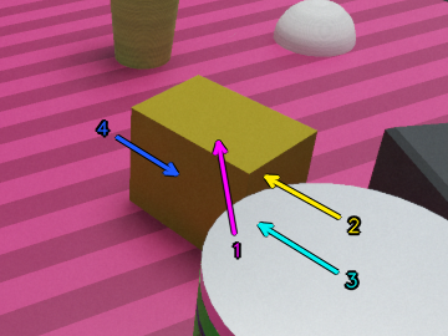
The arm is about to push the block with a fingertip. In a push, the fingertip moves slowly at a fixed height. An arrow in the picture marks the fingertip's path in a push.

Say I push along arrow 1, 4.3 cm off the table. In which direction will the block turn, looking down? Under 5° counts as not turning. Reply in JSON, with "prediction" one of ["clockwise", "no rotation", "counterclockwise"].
{"prediction": "counterclockwise"}
